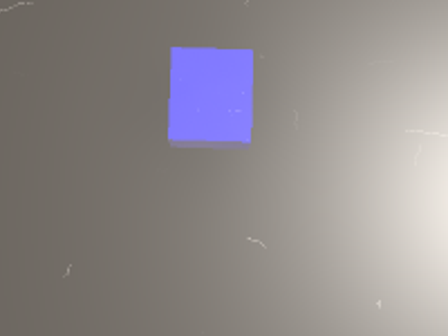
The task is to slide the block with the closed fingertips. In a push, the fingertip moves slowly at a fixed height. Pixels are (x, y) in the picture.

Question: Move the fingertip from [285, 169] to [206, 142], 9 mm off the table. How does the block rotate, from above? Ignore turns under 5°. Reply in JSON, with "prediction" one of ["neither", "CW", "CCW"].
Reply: {"prediction": "CW"}
